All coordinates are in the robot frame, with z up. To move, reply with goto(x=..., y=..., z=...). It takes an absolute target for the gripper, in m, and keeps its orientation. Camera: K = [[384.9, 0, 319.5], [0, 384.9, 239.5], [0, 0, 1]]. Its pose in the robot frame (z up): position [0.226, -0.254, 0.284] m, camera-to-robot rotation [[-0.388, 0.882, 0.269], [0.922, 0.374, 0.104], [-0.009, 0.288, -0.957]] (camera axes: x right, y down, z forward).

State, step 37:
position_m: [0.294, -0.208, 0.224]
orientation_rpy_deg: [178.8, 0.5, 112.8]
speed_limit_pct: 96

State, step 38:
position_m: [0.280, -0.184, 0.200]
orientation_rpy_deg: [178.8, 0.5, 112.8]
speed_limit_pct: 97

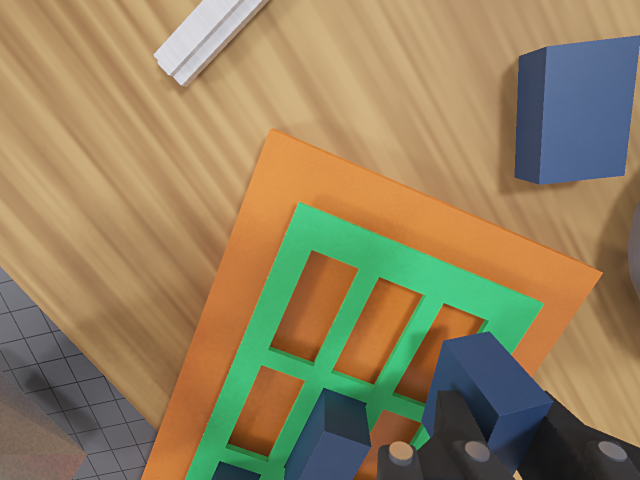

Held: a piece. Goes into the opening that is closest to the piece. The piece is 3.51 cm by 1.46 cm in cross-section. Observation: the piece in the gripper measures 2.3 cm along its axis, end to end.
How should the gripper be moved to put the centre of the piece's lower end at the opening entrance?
goto(x=0.280, y=-0.186, z=0.192)
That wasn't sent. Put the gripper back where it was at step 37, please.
goto(x=0.294, y=-0.208, z=0.224)
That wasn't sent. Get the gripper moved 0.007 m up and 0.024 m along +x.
goto(x=0.304, y=-0.184, z=0.207)
